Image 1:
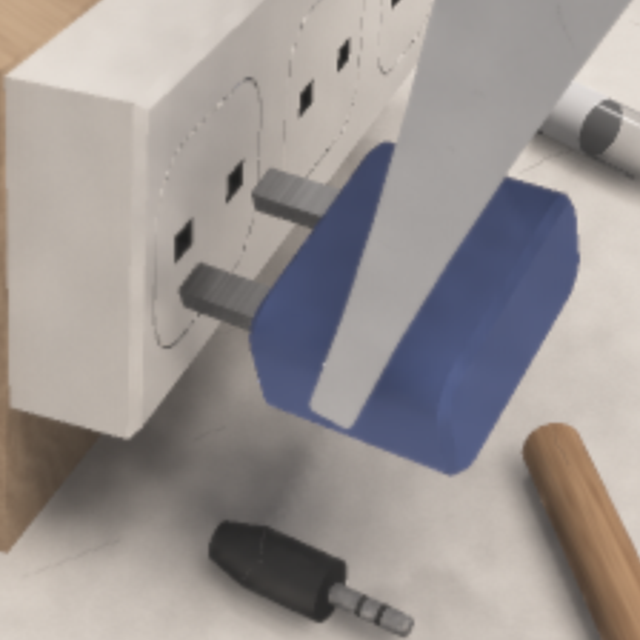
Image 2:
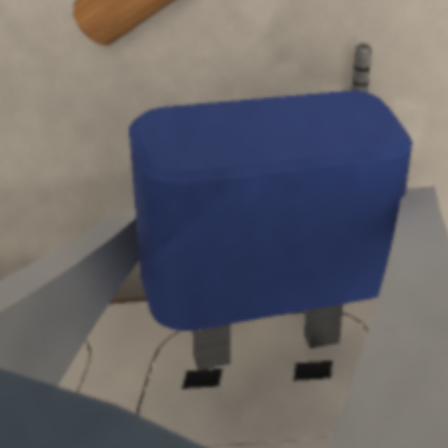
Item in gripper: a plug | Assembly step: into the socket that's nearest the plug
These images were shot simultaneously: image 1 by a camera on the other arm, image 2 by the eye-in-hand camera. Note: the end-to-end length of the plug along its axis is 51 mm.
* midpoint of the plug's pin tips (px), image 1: [225, 234]
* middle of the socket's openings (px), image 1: [210, 209]
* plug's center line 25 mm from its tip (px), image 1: [362, 281]
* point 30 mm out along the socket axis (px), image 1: [389, 249]
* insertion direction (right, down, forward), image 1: [-0.93, -0.18, 0.33]
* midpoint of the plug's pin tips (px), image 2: [268, 351]
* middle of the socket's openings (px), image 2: [257, 374]
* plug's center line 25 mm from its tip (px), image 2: [270, 252]
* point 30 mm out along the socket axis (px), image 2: [225, 254]
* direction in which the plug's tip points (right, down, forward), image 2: [-0.12, 0.78, 0.61]
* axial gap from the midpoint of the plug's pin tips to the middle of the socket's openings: 0.37 cm
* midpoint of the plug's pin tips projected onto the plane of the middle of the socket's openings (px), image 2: [271, 365]
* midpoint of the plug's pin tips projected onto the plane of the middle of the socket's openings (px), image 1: [203, 229]
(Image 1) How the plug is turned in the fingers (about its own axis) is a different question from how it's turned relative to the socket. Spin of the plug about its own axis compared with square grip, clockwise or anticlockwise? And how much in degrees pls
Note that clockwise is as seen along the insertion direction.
22° anticlockwise
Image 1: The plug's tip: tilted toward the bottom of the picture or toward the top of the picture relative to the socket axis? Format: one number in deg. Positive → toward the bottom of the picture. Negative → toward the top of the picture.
-5
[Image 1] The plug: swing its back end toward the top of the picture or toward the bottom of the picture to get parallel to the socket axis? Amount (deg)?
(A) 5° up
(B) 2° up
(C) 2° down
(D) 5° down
A
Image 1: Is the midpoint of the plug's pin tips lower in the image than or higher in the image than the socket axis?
lower
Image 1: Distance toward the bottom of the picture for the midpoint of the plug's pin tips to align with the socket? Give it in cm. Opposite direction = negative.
-0.33
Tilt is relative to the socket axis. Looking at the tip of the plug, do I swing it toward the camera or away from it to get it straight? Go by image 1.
Toward
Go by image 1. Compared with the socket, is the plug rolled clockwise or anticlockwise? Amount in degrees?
22° anticlockwise
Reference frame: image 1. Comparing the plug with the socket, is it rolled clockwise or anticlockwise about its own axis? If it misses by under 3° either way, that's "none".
anticlockwise
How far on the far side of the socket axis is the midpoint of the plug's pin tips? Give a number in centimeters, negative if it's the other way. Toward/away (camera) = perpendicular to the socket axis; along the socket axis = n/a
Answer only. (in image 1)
-0.09
